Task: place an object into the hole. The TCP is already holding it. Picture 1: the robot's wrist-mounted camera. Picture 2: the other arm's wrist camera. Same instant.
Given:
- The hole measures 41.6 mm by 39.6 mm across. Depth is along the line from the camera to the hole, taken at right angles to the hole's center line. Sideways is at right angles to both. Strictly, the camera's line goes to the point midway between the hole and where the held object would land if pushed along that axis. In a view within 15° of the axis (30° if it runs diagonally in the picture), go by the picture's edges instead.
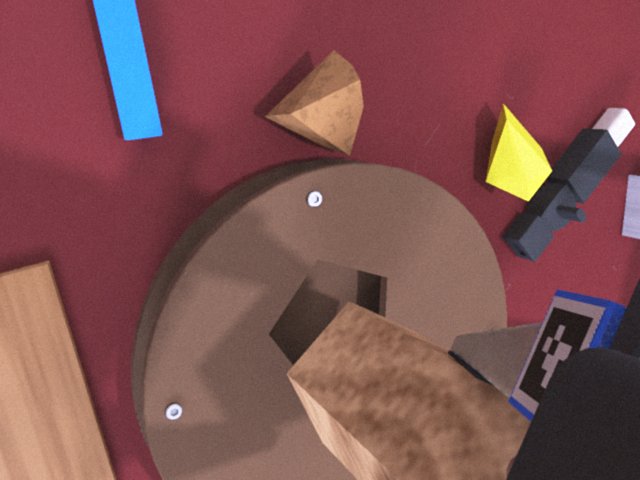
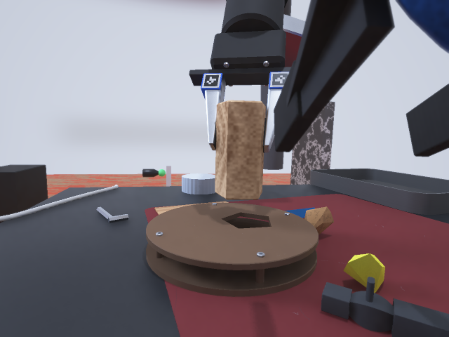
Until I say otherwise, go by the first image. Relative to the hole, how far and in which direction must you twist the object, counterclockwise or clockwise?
Twist it 9.5° counterclockwise.

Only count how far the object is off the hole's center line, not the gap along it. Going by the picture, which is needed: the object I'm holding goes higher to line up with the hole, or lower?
higher

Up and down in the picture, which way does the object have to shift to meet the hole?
Up

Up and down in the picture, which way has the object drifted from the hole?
Down
